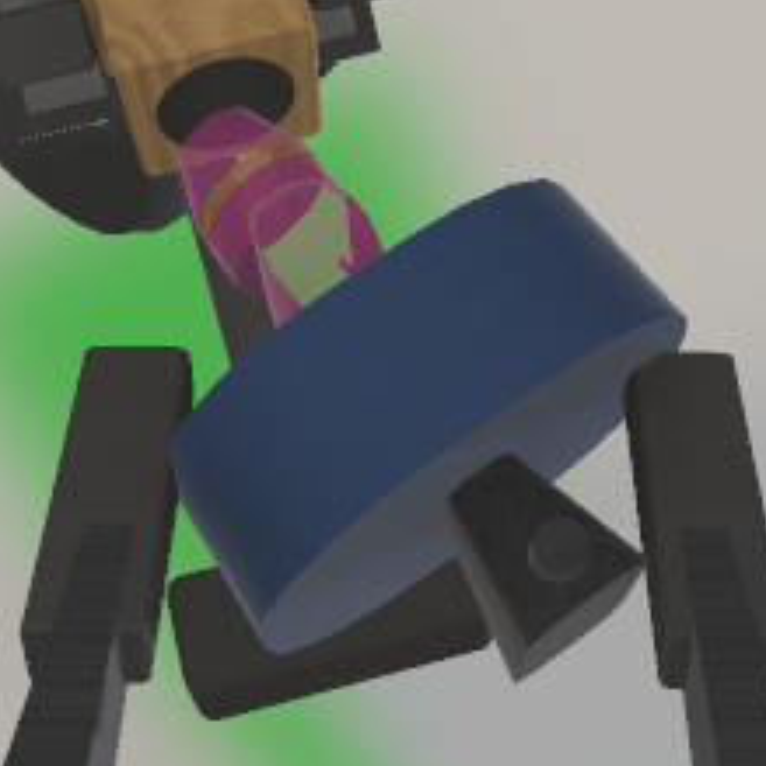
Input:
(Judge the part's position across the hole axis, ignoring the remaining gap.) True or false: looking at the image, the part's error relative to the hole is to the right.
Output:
False
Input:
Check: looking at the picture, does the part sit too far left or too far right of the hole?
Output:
Too far left
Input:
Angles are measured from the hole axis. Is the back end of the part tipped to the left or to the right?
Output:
right
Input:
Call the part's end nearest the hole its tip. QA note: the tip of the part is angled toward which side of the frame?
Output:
Left
